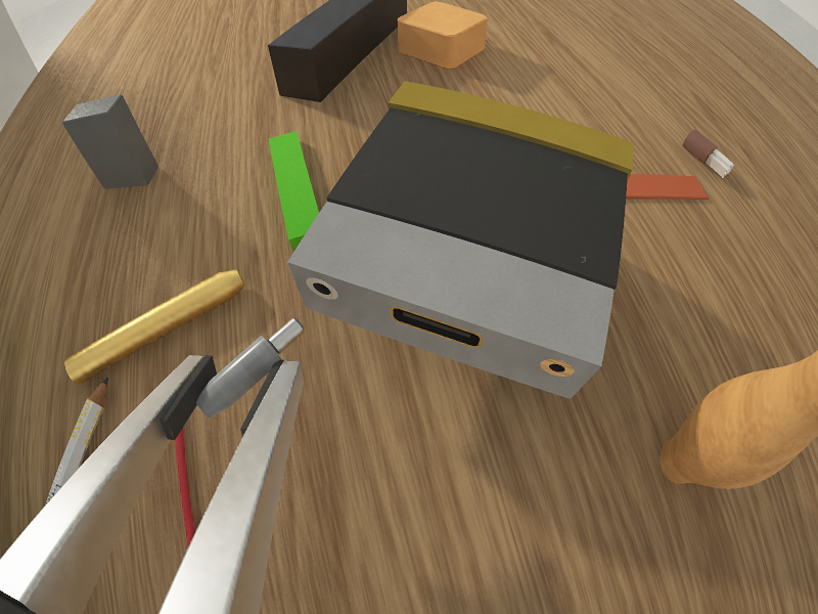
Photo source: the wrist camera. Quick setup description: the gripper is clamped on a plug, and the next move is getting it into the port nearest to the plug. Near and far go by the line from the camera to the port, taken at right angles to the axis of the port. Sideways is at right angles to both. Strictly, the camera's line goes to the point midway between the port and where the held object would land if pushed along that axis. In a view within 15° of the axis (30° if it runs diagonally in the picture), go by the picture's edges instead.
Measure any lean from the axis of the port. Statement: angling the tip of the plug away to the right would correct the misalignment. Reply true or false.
false

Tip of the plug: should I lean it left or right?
Left.

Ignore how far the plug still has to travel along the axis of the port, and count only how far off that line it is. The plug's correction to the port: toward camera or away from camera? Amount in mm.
Toward camera, 2.6 mm.

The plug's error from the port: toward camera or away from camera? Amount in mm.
Away from camera, 2.6 mm.

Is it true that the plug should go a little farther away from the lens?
No
